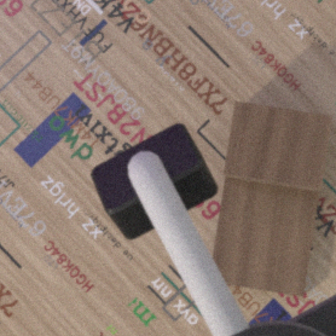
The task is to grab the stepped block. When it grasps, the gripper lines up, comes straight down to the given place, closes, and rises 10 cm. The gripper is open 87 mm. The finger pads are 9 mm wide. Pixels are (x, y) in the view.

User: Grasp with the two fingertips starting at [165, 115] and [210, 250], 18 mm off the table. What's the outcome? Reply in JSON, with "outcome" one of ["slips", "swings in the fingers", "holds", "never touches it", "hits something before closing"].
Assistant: {"outcome": "never touches it"}
